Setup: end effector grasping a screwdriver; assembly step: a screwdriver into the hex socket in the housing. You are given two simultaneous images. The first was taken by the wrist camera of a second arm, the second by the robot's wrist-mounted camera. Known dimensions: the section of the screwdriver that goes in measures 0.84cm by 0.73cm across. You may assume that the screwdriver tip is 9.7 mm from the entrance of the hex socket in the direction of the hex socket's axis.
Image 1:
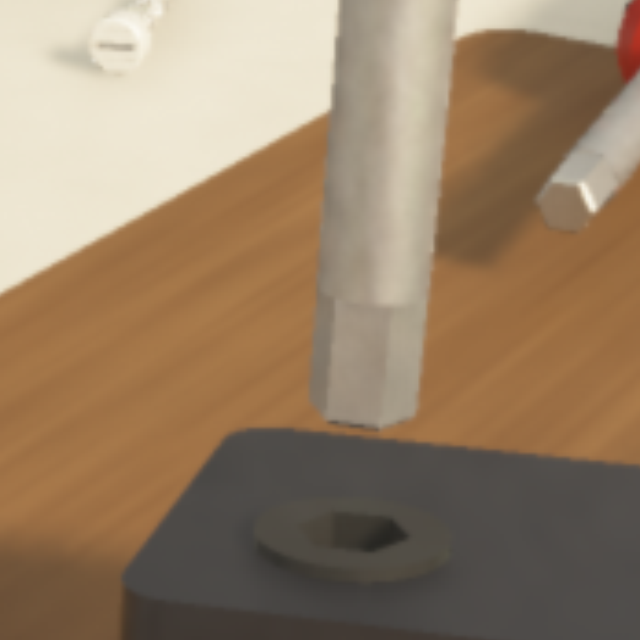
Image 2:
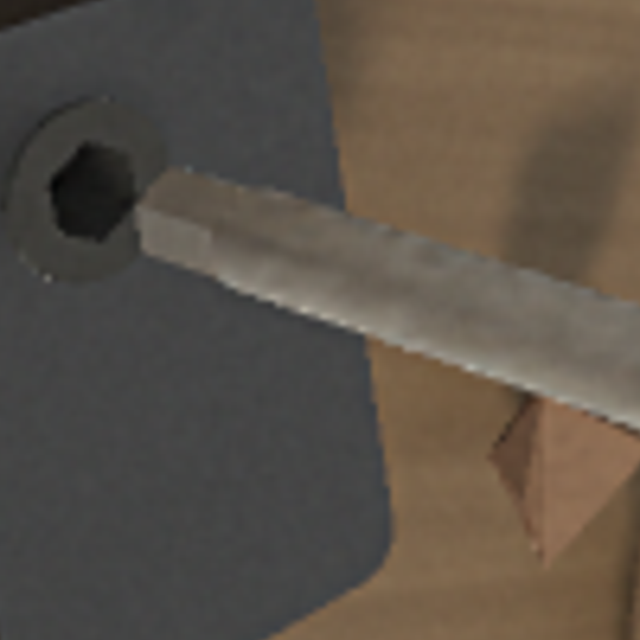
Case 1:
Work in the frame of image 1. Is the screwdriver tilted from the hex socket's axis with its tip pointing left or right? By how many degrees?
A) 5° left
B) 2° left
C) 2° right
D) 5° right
B

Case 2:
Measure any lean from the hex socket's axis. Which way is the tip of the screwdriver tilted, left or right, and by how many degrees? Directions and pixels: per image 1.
Left, 2 degrees

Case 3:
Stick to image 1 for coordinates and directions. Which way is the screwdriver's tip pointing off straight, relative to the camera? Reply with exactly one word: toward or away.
away

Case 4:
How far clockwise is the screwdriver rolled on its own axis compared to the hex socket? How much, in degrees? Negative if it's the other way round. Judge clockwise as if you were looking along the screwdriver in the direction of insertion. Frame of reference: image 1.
0

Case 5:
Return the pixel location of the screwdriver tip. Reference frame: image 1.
(361, 413)

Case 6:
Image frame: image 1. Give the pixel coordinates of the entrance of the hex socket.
(352, 531)

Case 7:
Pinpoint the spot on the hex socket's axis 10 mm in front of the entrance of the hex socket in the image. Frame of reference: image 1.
(359, 409)

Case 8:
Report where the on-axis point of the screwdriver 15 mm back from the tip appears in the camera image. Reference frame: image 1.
(378, 222)

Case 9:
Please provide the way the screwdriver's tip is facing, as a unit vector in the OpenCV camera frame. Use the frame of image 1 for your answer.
[-0.07, 0.89, 0.46]

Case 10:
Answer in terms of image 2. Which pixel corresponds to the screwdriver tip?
(173, 212)

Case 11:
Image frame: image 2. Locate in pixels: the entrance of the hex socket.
(93, 192)

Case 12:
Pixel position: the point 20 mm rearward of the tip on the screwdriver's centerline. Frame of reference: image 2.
(338, 267)

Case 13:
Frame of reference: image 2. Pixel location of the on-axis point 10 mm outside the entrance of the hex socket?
(174, 212)

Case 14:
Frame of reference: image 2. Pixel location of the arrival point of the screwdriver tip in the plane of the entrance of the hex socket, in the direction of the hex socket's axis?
(95, 193)

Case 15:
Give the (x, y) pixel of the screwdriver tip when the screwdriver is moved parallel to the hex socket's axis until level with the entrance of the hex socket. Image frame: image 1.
(354, 530)
